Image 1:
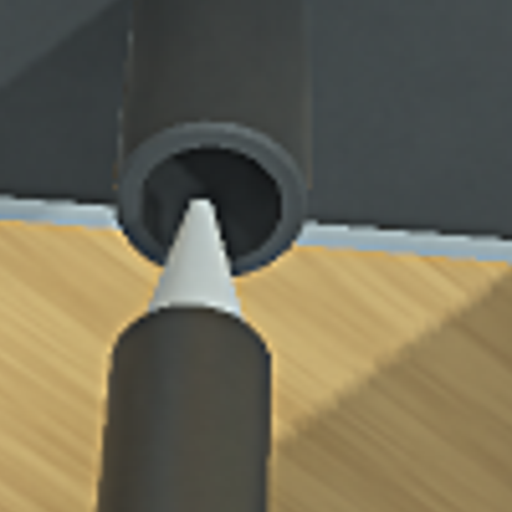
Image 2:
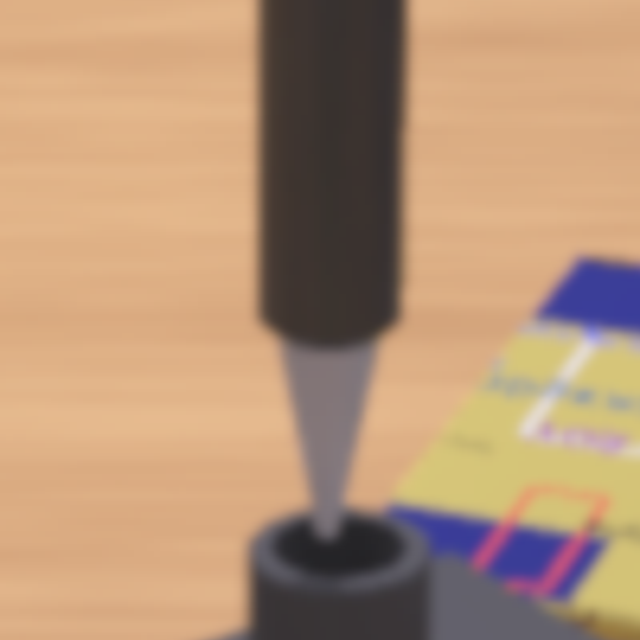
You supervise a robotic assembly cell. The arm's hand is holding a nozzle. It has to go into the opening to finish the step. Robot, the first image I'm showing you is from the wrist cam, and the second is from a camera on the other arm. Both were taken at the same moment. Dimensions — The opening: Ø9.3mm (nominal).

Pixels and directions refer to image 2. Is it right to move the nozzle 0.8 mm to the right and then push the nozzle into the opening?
Yes. It's already straight, so go ahead.
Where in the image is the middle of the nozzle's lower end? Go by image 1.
[200, 207]
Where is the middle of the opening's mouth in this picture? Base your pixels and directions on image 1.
[210, 205]
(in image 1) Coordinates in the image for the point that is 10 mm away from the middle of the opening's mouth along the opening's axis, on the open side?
[204, 301]
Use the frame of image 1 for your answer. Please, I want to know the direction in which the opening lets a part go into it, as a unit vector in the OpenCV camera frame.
[0.09, -0.64, 0.76]
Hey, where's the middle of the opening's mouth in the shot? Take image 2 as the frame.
[339, 546]
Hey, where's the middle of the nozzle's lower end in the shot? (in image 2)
[326, 531]
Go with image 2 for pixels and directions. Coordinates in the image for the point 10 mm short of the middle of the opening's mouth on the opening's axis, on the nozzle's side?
[340, 413]
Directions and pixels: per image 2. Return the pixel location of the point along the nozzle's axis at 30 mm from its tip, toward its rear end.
[331, 118]
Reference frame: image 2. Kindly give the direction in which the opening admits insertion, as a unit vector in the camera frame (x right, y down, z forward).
[0.04, 0.88, 0.47]
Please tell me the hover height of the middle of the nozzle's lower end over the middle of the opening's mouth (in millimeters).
1.1 mm
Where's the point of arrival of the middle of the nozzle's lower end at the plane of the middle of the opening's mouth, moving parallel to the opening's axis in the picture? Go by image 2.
[326, 545]
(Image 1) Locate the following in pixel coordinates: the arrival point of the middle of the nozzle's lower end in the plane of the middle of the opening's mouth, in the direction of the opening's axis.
[201, 197]
